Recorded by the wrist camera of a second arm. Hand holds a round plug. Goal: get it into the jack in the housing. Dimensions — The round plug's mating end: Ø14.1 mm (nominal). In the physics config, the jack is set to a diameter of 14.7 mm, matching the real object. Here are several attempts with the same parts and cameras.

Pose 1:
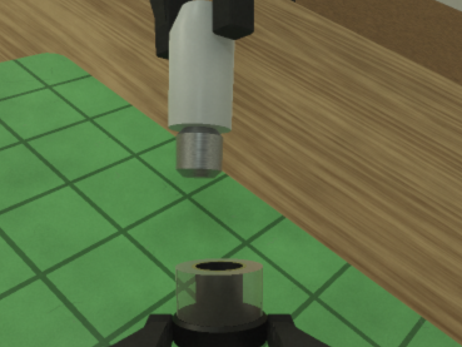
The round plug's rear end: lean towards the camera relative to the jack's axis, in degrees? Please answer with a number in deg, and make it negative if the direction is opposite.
-2
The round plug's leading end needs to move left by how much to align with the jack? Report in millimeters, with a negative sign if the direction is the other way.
-6
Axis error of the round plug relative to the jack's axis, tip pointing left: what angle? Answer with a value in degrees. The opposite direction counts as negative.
3
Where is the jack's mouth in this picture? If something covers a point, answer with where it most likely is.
[219, 265]

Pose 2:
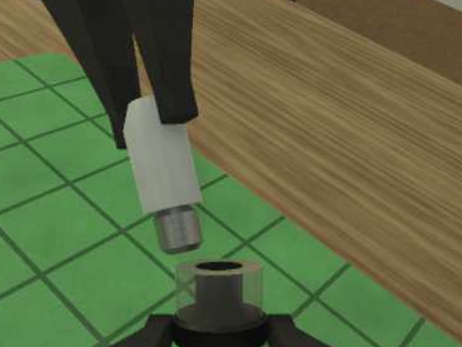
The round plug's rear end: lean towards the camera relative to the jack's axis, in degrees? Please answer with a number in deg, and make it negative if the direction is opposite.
-5
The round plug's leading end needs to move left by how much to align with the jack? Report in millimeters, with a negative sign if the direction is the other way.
-11
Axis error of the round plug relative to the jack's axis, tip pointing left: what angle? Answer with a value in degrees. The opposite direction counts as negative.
-12
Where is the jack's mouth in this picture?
[219, 265]

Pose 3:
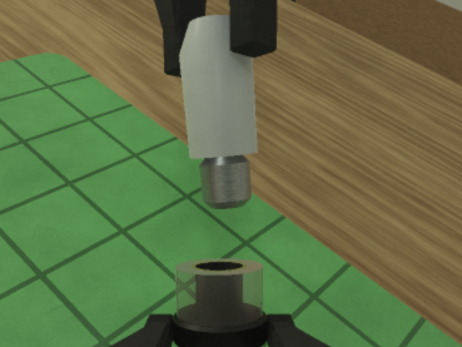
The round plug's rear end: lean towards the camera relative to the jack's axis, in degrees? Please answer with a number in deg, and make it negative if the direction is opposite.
6
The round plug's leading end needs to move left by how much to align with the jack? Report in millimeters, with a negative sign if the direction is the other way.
3
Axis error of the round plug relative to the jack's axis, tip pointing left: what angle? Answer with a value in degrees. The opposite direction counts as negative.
-4
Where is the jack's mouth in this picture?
[219, 265]

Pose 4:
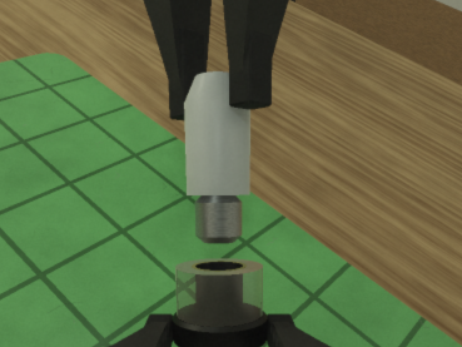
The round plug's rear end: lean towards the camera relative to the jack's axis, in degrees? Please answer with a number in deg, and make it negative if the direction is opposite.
0
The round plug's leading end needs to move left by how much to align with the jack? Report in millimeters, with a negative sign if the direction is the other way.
0
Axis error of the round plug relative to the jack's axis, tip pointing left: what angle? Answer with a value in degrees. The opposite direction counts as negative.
0
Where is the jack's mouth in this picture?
[219, 265]

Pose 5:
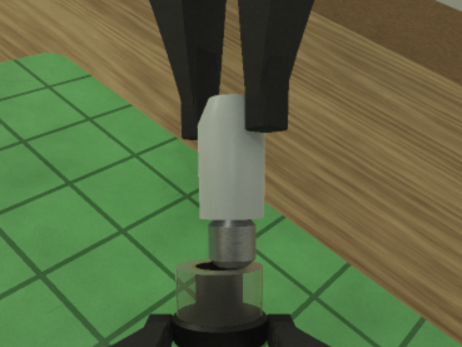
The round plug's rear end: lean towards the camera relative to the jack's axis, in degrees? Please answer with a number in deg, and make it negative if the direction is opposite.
0
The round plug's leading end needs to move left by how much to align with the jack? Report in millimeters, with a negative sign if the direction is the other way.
4
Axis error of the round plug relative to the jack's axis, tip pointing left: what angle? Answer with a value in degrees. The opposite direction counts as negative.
0
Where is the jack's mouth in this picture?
[219, 265]

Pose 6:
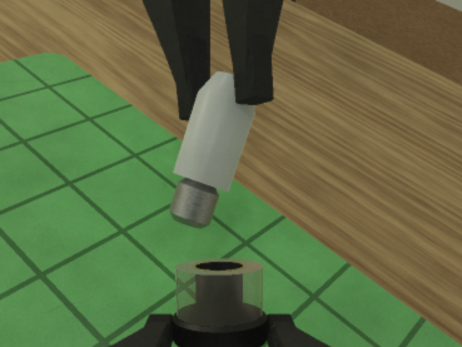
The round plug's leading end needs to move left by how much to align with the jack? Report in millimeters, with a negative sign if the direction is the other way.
-10
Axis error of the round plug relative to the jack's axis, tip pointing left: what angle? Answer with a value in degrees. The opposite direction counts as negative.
20
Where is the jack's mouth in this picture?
[219, 265]

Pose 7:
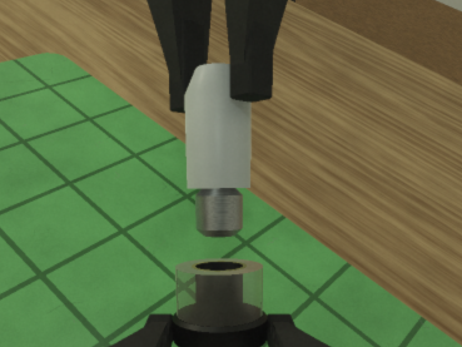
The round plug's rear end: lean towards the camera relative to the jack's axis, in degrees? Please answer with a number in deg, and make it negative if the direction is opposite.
0
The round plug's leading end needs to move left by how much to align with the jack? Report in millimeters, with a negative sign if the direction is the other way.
0
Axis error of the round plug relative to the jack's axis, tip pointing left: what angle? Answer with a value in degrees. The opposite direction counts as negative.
0
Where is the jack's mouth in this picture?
[219, 265]
